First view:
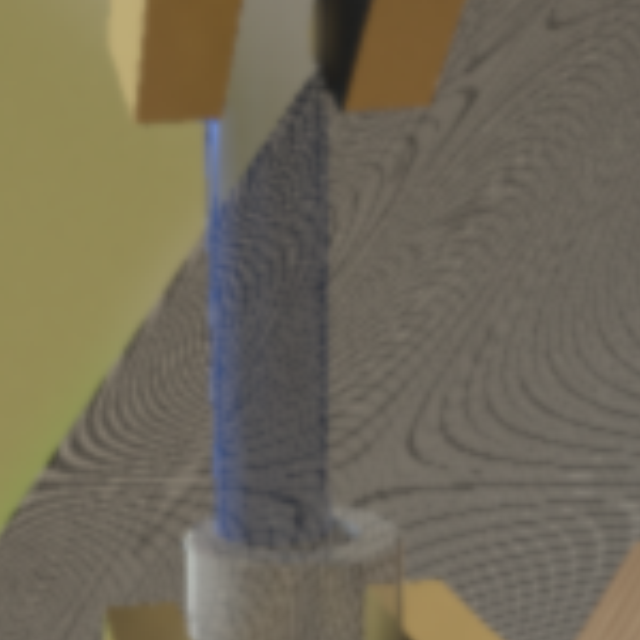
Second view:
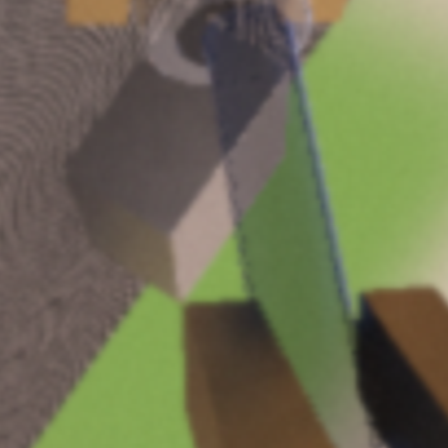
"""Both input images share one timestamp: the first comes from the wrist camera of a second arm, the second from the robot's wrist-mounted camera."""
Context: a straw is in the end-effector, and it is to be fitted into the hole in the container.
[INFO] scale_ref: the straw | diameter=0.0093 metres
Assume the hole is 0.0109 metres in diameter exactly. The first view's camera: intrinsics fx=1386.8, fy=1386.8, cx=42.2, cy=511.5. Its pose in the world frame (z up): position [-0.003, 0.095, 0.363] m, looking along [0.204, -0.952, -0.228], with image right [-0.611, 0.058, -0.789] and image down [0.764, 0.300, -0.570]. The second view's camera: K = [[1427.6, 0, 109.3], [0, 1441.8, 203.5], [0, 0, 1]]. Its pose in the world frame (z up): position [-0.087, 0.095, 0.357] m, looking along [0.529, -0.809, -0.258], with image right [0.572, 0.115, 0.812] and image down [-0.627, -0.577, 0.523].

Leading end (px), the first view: (272, 529)
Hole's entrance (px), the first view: (293, 531)
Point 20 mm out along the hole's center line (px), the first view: (289, 290)
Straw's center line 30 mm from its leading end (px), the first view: (266, 155)
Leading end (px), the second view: (247, 34)
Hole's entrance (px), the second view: (227, 34)
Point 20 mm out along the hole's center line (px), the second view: (256, 198)
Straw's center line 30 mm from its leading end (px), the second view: (295, 290)
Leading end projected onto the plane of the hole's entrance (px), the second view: (246, 30)
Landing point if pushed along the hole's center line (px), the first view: (272, 535)
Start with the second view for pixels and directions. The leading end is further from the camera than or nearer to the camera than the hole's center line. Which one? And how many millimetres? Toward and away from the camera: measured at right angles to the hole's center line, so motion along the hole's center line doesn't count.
Nearer, 0.1 mm
